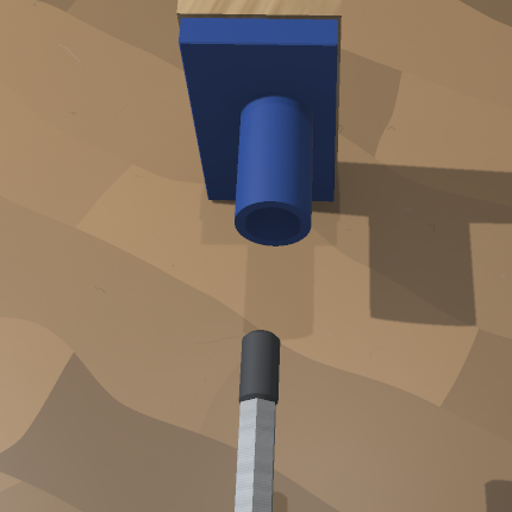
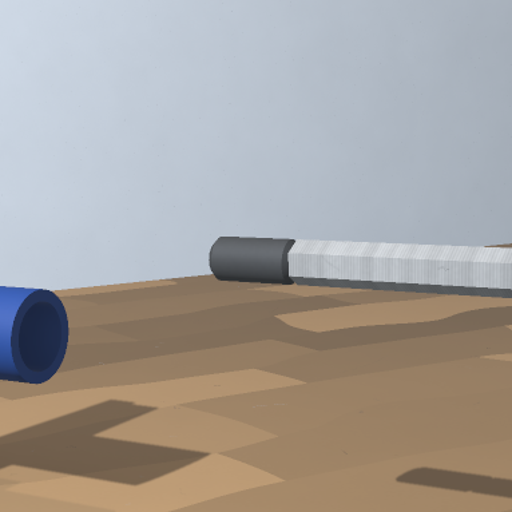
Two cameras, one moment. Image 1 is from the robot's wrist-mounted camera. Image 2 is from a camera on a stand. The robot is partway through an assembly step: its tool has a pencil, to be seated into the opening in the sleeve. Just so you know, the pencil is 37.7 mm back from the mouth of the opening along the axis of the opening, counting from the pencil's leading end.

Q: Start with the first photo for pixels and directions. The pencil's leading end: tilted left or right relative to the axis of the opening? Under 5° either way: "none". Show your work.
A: Leading end at [261, 336]
30 mm back along its center line: [254, 483]
If it were straight, that would be at [254, 483]
The difference has a component of 0.0 px left
At about 5.56 px/mm, that's 0.0 / 5.56 = 0.0 mm
Its tail end leans asin(0.0 / 30) = 0° that way
=> none

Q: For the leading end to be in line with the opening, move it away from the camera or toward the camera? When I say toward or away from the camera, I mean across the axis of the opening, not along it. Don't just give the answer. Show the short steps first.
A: The first photo: leading end at [261, 336], opening at [272, 224]
The second photo: leading end at [216, 258], opening at [40, 336]
Let g be the gap along the axis, d the offset away from the first photo's camera, and s the offset to the right in the first photo
s ≈ -1.4 mm
In the first photo it looks 21.5 mm out along the axis: 0.82 g + 0.57 d = 21.5
In the second photo it looks -15.9 mm across the axis (down is positive): 0.99 d - 0.15 s = -15.9
Solving: g = 37.5 mm, d = -16.3 mm
=> away
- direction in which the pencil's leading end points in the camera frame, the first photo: [0.00, -0.91, 0.42]
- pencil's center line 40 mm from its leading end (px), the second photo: [449, 270]
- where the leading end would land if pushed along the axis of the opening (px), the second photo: [37, 248]
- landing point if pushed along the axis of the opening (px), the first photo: [268, 179]

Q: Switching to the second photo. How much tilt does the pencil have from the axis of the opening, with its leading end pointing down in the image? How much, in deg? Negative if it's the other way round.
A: 0
